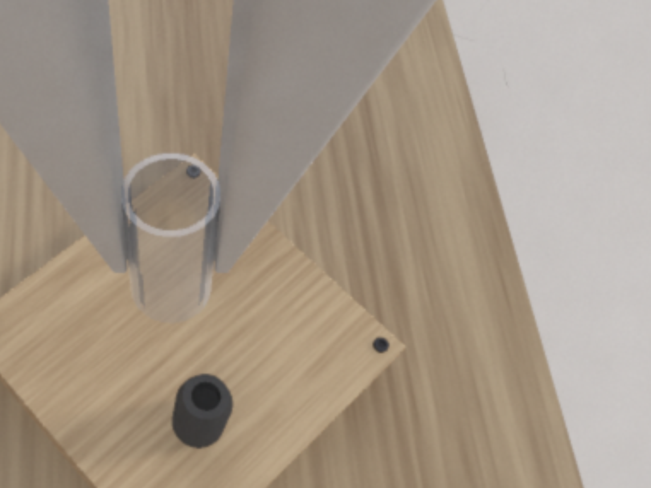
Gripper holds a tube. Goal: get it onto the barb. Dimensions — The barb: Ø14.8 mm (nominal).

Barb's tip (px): (206, 396)
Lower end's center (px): (170, 287)
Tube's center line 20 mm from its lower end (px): (170, 241)
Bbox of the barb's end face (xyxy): [182, 373, 229, 419]
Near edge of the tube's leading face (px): (163, 322)
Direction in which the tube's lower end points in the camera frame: [0.00, 0.47, 0.88]
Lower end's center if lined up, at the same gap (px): (217, 358)
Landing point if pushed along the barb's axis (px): (166, 332)
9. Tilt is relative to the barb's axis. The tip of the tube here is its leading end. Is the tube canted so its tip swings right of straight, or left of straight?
Right
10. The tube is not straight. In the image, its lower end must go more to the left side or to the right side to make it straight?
left
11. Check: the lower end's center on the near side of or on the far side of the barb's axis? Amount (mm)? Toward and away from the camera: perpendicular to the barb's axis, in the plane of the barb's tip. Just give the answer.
Far side, 14.3 mm
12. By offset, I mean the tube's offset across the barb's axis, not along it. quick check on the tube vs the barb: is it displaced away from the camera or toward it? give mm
away from the camera, 14.3 mm
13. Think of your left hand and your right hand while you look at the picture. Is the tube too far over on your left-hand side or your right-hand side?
It's too far over on the left-hand side.
